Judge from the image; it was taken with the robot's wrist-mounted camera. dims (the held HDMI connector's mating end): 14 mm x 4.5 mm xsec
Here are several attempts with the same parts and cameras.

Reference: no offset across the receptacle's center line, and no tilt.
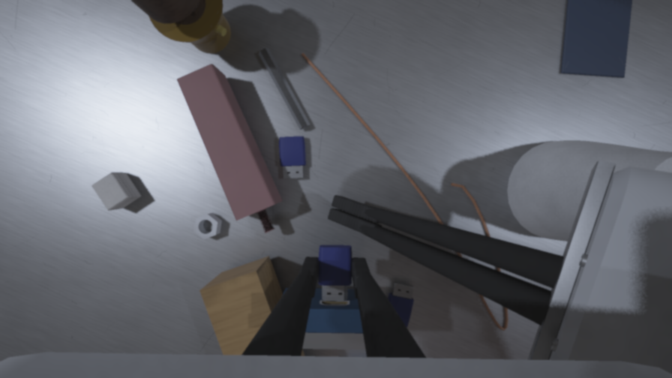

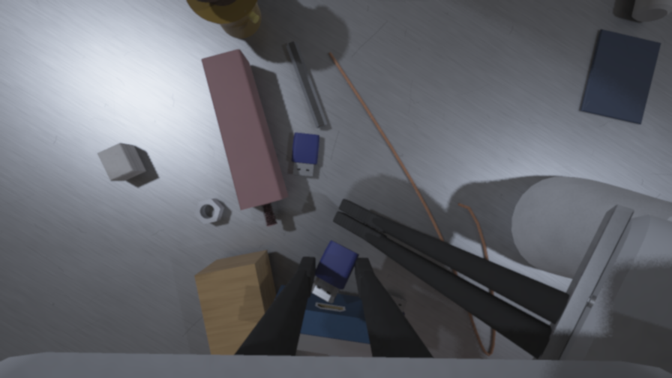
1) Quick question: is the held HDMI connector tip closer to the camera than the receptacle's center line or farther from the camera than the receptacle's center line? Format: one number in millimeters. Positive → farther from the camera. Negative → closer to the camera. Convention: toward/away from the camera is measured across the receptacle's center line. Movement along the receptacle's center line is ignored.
-1
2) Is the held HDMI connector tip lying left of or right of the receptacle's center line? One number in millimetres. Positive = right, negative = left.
-6
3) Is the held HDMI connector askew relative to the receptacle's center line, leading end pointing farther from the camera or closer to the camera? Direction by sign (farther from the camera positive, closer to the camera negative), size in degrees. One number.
-8
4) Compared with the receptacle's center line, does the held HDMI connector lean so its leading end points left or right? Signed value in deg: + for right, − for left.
-17
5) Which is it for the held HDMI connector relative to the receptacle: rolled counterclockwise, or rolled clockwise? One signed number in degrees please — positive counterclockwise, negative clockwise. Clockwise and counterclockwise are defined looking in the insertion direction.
-17
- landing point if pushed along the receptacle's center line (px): x=319, y=306
